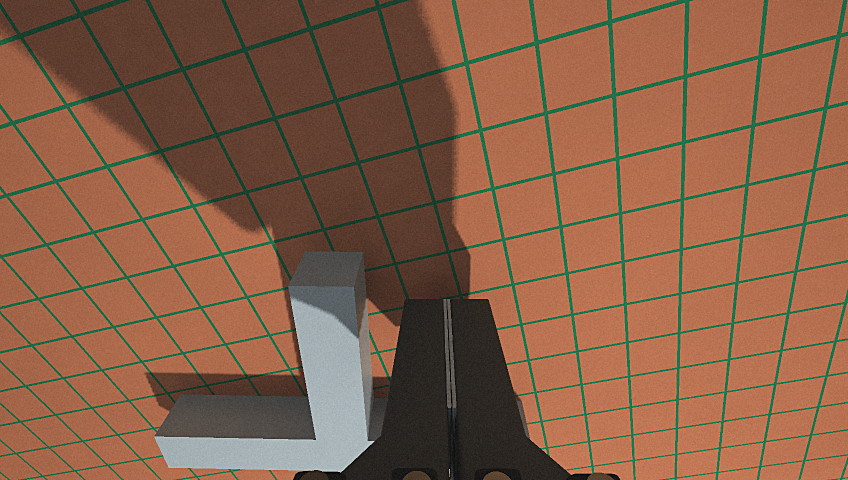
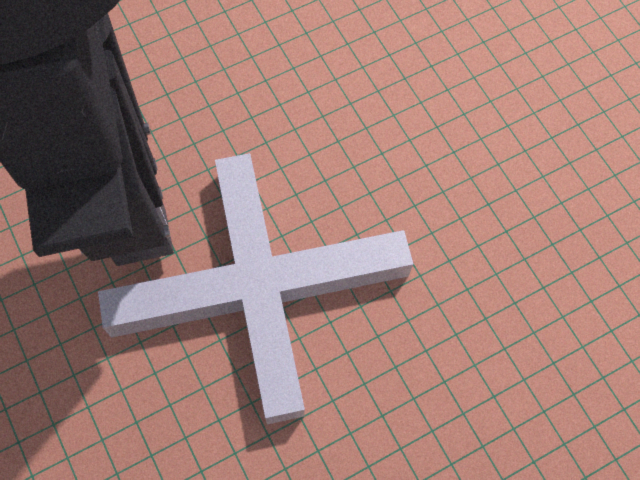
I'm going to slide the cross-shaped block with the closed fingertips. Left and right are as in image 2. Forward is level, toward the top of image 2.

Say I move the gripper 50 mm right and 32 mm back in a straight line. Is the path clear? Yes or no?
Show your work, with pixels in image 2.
Path of the gripper's tip: (141, 236) to (261, 313)
Height above the table: 10 mm to 10 mm
After 16 mm, a finger hits the cross-shaped block at (148, 282).
Answer: No
